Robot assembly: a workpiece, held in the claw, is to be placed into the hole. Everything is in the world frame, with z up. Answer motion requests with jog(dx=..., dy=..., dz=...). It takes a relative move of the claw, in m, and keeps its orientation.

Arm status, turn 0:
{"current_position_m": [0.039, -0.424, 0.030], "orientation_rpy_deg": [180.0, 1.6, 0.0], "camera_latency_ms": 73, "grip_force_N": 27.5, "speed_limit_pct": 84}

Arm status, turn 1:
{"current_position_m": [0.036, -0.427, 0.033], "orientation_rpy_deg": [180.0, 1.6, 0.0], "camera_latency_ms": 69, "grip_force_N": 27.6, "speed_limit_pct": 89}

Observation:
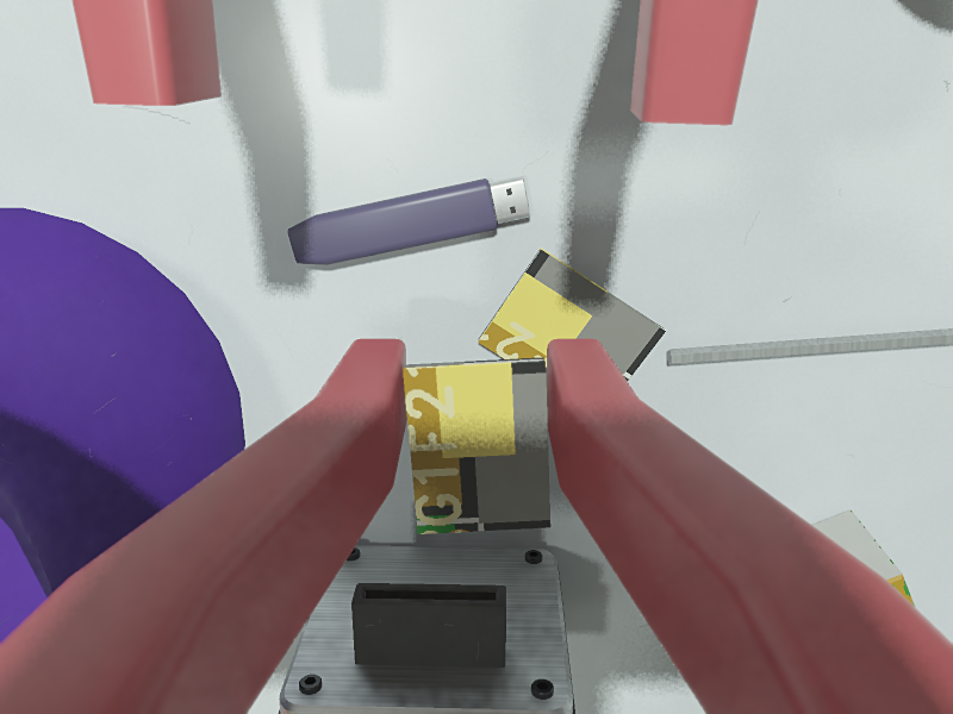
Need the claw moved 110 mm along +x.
jog(dx=0.110, dy=0.000, dz=0.000)
